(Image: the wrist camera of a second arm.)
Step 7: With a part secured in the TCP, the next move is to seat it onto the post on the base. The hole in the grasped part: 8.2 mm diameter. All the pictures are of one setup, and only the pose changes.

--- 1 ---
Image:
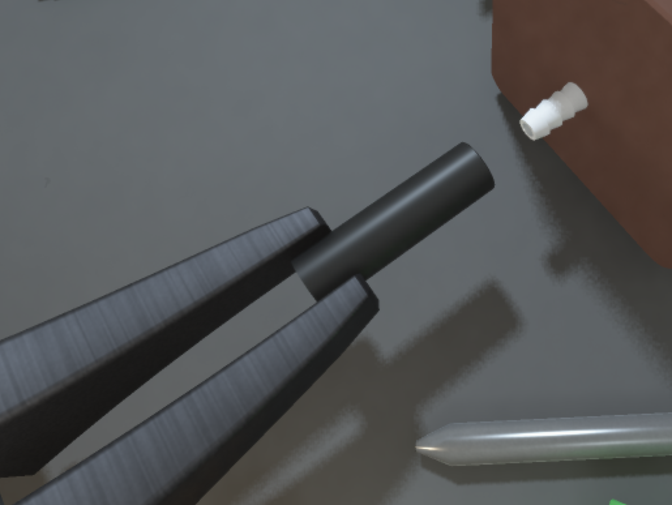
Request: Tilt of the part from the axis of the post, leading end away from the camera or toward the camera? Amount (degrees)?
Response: 0°

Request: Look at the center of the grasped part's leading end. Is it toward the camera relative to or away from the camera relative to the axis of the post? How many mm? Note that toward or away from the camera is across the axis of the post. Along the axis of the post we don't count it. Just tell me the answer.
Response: 0 mm

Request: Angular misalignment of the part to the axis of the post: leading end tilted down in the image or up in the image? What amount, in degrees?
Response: 0°

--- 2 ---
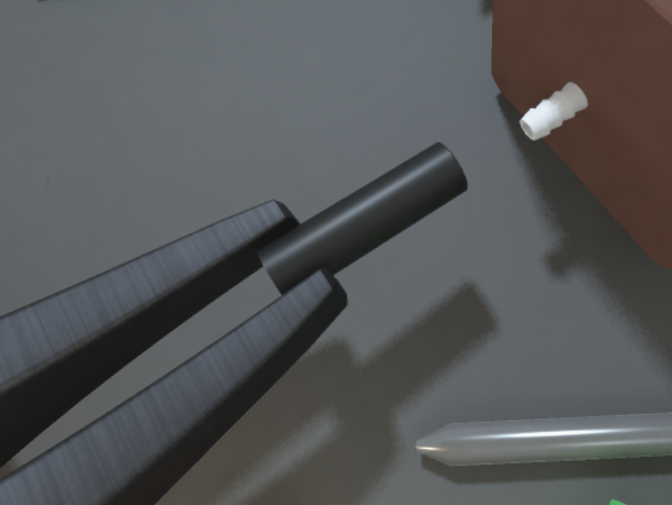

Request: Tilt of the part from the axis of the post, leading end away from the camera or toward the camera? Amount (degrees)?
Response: Away, 3°

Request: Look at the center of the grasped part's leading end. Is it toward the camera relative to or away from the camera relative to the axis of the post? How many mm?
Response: Away, 1 mm

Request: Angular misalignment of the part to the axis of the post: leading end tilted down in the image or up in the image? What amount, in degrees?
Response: Down, 3°

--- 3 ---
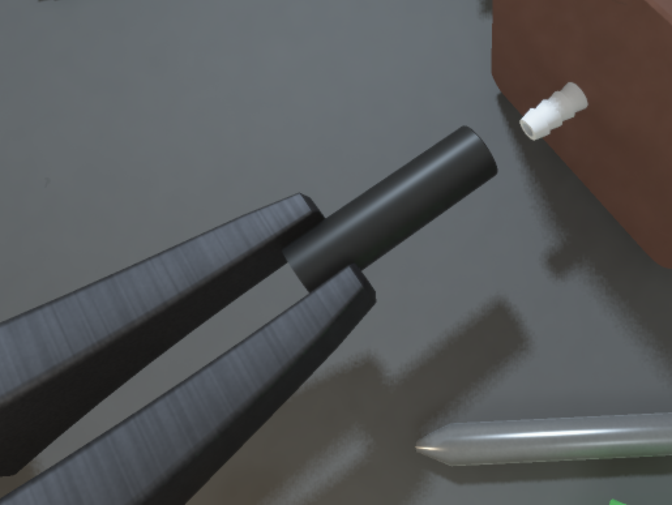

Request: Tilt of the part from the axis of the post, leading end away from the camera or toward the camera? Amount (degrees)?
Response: 0°

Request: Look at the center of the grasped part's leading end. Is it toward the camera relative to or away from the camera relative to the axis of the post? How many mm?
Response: Toward, 8 mm

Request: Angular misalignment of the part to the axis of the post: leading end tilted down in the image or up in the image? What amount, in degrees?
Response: 0°

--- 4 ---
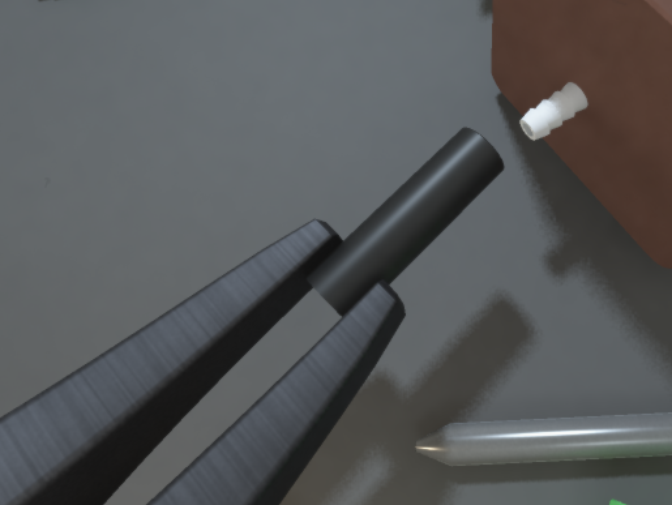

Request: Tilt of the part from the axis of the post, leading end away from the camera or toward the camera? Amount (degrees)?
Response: Away, 3°

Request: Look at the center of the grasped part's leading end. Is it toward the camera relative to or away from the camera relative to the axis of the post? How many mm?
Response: Toward, 7 mm

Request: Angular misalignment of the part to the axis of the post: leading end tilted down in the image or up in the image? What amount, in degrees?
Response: Up, 9°

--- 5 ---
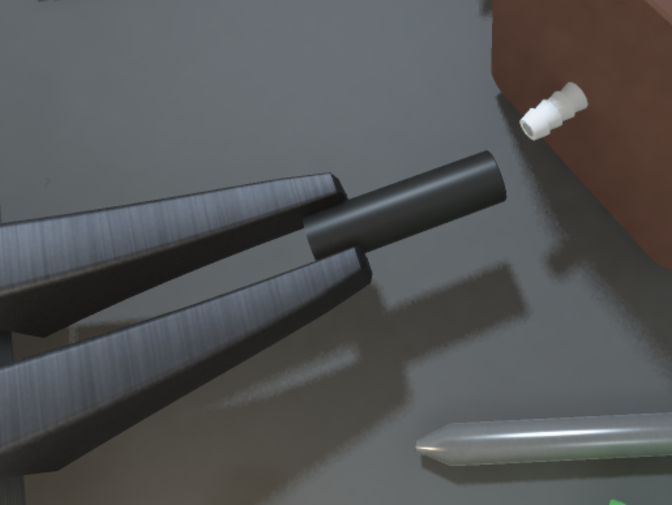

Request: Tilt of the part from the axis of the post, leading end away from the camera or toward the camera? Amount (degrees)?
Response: Toward, 4°

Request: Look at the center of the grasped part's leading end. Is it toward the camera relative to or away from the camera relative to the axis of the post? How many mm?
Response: Away, 6 mm

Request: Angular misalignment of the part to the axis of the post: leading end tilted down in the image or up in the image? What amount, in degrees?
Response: Down, 15°

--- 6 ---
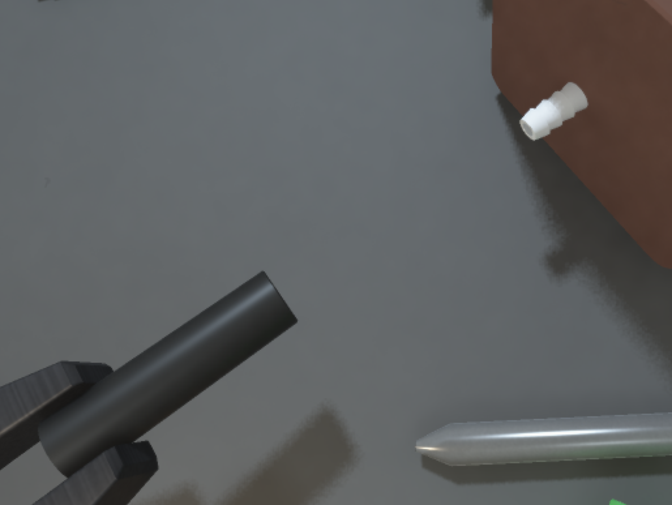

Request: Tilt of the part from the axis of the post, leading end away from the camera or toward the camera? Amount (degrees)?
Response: Away, 7°

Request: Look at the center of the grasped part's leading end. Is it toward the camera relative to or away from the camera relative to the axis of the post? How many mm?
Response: Toward, 1 mm

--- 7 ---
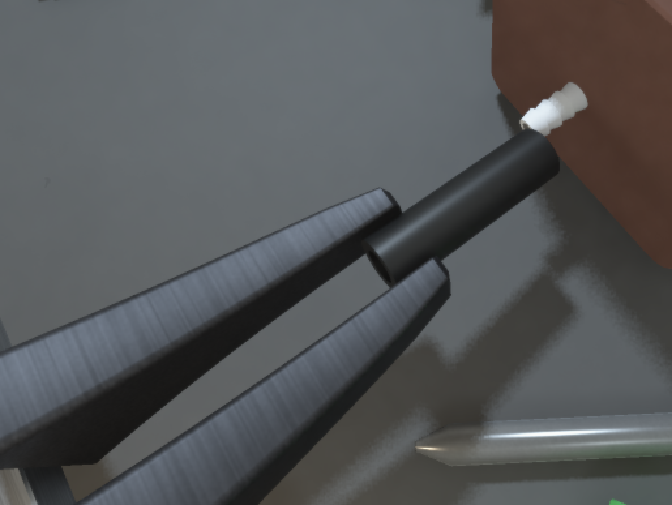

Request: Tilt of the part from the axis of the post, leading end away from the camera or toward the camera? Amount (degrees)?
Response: Away, 9°

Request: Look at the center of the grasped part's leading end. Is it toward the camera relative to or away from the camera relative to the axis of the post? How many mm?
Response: Toward, 2 mm

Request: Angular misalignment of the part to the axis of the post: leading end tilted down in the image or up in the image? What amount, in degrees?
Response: 0°

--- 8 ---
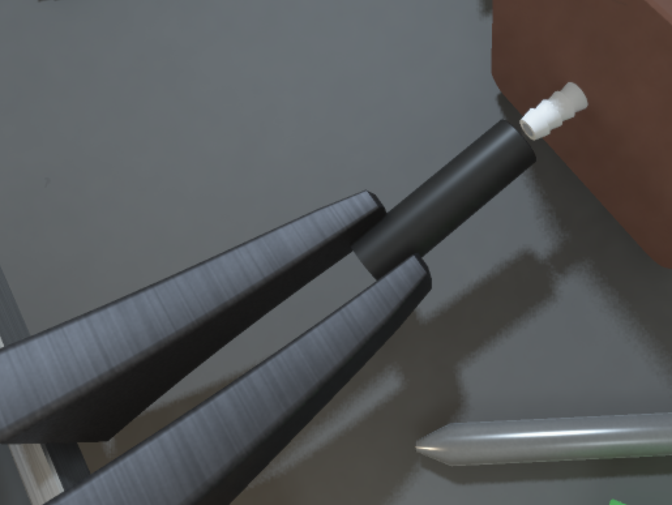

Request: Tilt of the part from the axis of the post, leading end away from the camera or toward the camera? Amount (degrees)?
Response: Toward, 6°

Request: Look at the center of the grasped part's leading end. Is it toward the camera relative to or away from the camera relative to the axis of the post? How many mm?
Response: Away, 2 mm

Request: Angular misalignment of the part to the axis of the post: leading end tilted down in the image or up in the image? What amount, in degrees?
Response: Up, 4°
